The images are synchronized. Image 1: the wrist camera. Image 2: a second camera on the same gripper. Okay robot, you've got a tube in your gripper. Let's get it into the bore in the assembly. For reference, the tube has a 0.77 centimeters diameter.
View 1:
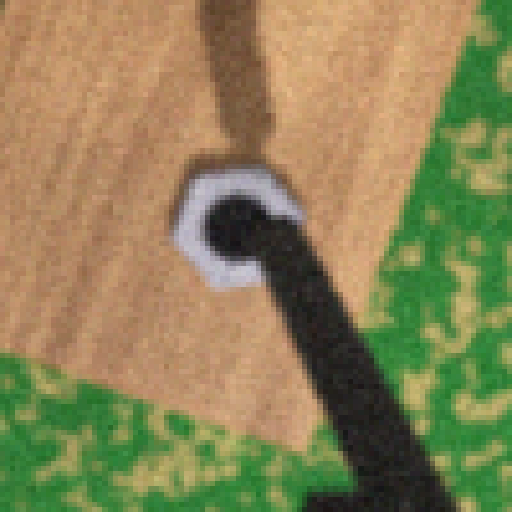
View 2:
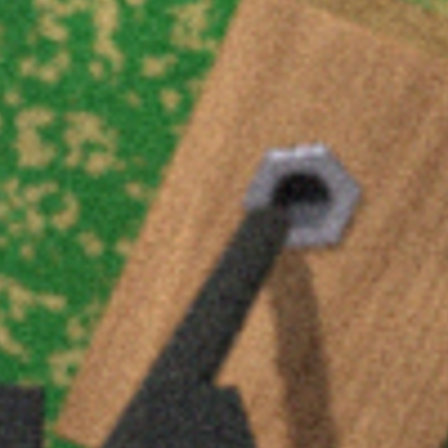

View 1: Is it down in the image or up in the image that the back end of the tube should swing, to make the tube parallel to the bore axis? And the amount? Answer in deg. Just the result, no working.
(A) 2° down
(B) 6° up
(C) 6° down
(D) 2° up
B
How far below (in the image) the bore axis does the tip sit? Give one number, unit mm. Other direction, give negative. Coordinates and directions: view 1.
-0.4
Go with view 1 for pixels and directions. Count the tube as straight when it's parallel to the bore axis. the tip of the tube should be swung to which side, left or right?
right
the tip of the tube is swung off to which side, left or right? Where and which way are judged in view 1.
left
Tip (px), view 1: x=278, y=241
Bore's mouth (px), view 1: x=238, y=228
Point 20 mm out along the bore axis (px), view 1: x=244, y=260
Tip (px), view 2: x=265, y=227
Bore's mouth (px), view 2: x=301, y=200
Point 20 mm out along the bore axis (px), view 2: x=294, y=252
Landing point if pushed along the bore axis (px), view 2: x=270, y=200
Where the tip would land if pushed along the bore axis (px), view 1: x=273, y=225
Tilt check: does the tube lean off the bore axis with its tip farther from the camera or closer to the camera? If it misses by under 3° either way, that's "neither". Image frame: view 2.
Farther
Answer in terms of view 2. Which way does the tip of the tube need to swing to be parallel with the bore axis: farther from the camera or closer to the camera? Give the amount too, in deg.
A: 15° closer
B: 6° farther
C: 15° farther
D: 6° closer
D
